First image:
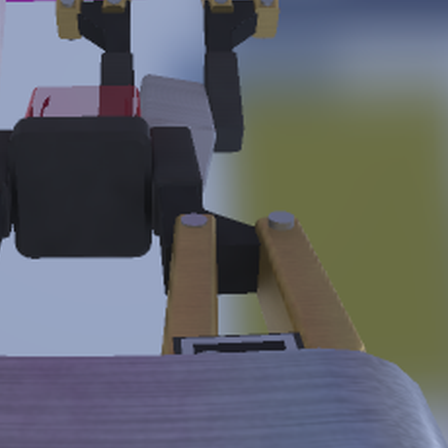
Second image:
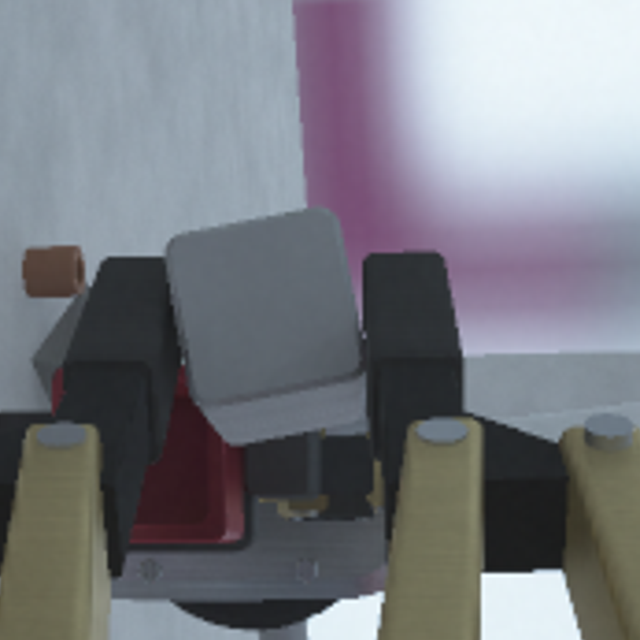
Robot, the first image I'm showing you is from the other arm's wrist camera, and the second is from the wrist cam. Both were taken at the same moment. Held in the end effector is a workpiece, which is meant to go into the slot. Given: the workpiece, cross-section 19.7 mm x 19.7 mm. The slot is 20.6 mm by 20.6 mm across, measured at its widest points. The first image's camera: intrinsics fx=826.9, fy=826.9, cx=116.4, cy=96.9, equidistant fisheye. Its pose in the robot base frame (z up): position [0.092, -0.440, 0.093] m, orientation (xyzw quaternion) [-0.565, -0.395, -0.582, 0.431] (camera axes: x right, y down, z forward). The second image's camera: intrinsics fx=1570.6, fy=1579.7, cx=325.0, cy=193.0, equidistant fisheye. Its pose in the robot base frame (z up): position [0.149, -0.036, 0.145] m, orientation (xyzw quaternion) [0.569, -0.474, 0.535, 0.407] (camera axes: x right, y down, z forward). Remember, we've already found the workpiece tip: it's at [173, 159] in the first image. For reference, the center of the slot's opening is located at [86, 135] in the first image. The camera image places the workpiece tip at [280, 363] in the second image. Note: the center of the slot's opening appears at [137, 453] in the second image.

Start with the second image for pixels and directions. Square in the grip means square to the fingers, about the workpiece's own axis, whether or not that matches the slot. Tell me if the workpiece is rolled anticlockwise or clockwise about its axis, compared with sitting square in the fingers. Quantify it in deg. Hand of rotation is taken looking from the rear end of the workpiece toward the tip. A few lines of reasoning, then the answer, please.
Across its tip, its midline runs from [215, 376] to [346, 350]
Square in the fingers, that would run from [214, 364] to [347, 362]
So it's rolled about 10° anticlockwise
Final answer: 10 deg anticlockwise

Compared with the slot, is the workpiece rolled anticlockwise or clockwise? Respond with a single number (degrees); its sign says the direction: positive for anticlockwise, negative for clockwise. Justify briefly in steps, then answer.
Across its tip, its midline runs from [215, 376] to [346, 350]
Matched to the slot, that would run from [214, 364] to [347, 362]
So it's rolled about 10° anticlockwise
Final answer: 10

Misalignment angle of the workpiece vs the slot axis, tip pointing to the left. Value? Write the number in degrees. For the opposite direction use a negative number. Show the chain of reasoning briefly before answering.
Tip at [280, 363]
30 mm back along its center line: [270, 326]
If it were straight, that would be at [261, 333]
The difference has a component of 8.8 px to the right
At about 8.55 px/mm, that's 8.8 / 8.55 = 1.0 mm
Its rear end leans asin(1.0 / 30) = 2° that way, so its tip points to the left
Final answer: 2

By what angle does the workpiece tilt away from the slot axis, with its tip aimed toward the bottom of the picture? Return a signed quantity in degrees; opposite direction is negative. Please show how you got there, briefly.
Tip at [280, 363]
30 mm back along its center line: [270, 326]
If it were straight, that would be at [261, 333]
The difference has a component of 7.6 px toward the top of the picture
At about 8.54 px/mm, that's 7.6 / 8.54 = 0.9 mm
Its rear end leans asin(0.9 / 30) = 2° that way, so its tip points toward the bottom of the picture
Final answer: 2

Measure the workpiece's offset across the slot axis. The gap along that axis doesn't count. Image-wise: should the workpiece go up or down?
Down

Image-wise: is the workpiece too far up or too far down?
Too far up

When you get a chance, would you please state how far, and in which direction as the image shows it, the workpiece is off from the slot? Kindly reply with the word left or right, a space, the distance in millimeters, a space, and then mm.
right 21.3 mm

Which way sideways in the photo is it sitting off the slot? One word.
right

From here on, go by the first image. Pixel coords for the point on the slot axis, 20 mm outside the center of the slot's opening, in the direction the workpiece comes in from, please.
[89, 108]

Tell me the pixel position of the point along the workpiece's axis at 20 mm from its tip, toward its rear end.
[171, 133]

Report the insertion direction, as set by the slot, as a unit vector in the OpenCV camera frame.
[0.00, 0.32, -0.95]

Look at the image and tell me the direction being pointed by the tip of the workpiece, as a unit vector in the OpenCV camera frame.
[-0.04, 0.29, -0.96]

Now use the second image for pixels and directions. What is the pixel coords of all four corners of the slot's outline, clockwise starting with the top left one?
[67, 381], [208, 380], [209, 525], [67, 525]

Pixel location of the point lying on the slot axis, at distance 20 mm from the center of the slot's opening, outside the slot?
[112, 443]

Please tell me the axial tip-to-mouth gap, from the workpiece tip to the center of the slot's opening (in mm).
11.2

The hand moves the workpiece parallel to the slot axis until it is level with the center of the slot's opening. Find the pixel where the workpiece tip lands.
[286, 372]

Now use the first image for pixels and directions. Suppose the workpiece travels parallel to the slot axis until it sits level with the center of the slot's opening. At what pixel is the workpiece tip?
[176, 176]

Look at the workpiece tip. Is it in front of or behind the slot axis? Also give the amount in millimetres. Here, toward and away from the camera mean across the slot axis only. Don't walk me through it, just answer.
11.8 mm behind

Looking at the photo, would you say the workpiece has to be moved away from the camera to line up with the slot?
No
